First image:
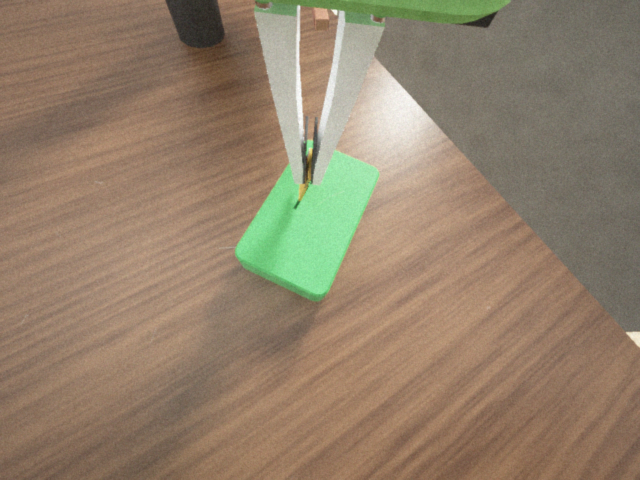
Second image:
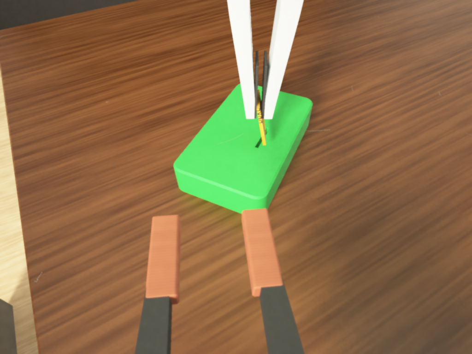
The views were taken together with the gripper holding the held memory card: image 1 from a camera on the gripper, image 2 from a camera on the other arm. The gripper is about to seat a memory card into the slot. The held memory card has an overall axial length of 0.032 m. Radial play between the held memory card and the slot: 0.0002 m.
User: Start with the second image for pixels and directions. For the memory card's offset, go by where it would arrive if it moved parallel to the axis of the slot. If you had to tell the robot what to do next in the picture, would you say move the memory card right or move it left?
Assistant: I'd say move it left.
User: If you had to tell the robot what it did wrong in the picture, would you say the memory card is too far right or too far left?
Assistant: I'd say it's too far right.
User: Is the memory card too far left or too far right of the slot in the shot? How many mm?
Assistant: Right, 1.2 mm
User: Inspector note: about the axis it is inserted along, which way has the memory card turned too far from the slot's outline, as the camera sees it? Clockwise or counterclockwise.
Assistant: counterclockwise
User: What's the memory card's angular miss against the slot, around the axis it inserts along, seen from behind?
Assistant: 23 degrees counterclockwise
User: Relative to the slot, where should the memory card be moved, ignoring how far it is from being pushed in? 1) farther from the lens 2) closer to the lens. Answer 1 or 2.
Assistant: 1
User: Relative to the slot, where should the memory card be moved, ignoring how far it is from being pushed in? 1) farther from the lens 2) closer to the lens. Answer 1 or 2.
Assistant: 1
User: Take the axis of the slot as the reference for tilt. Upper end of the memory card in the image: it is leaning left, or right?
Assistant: left
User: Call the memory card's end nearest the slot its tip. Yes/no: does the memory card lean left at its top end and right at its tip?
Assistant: yes
